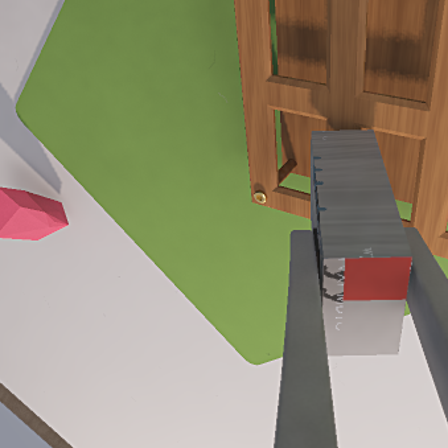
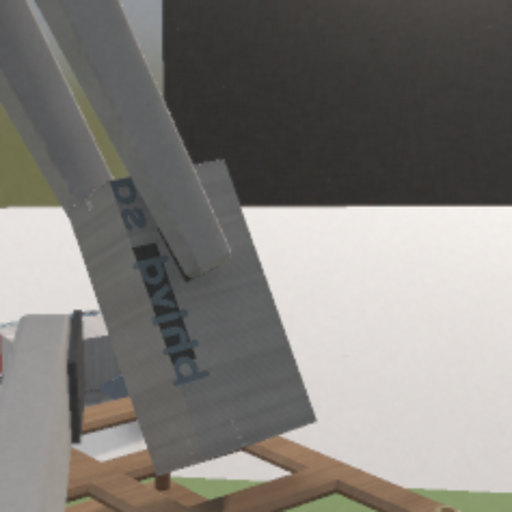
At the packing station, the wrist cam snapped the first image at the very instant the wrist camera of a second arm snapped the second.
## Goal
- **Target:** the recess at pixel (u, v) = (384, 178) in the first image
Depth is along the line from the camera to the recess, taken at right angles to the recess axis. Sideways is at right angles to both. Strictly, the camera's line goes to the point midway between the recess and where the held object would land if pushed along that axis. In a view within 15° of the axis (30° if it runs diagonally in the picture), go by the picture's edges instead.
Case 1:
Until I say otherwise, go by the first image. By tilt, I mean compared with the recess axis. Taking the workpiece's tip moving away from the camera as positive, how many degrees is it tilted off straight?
16°
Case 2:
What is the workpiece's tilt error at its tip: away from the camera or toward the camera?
The tip is off by 16° away from the camera.
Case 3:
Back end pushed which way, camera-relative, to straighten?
Away from the camera.
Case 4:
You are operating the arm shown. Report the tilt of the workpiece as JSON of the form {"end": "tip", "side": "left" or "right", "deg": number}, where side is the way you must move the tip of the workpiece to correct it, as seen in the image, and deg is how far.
{"end": "tip", "side": "right", "deg": 24}
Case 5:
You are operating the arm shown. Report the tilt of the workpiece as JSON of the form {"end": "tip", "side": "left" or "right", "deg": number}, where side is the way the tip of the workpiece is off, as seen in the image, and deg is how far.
{"end": "tip", "side": "left", "deg": 24}
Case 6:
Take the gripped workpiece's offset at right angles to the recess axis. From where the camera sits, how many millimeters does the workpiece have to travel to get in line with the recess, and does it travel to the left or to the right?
13.7 mm, to the right
